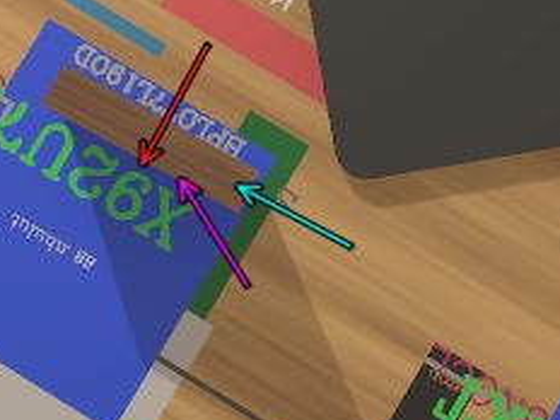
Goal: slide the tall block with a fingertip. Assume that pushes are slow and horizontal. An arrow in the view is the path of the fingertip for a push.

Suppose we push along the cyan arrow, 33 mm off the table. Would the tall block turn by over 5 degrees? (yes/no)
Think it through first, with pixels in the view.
The push goes from (350, 246) to (238, 186).
In the view, it goes mostly left.
The center of mass is at (155, 141).
The push's line passes through the center of mass.
Pushing left, through the center of mass, slides it with almost no turn.
Answer: no
